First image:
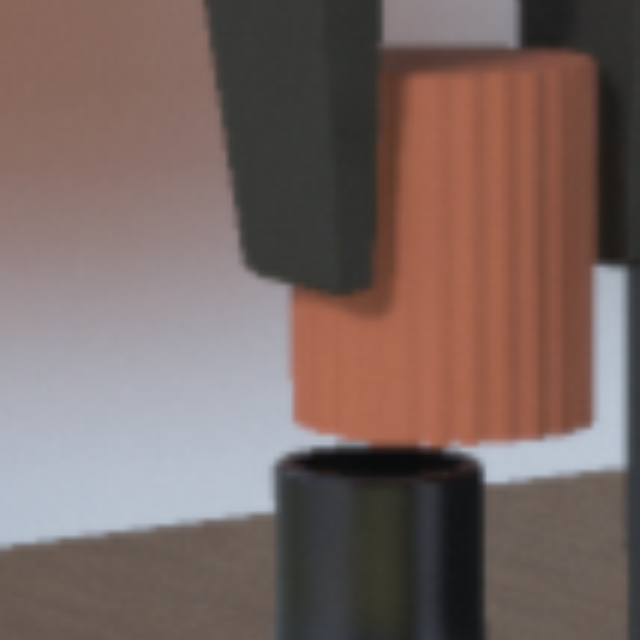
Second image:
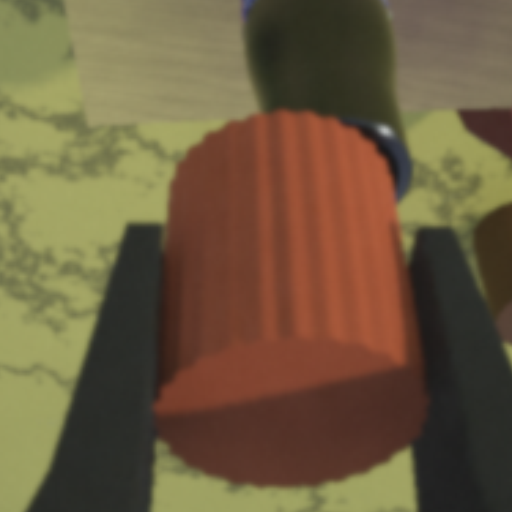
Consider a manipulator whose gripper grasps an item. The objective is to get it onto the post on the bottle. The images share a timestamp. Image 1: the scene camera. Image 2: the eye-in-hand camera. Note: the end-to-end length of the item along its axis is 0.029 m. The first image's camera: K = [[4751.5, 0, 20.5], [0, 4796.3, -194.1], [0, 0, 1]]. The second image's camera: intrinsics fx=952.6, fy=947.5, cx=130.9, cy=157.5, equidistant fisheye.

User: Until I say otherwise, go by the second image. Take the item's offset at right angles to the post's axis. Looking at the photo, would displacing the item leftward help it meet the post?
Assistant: No
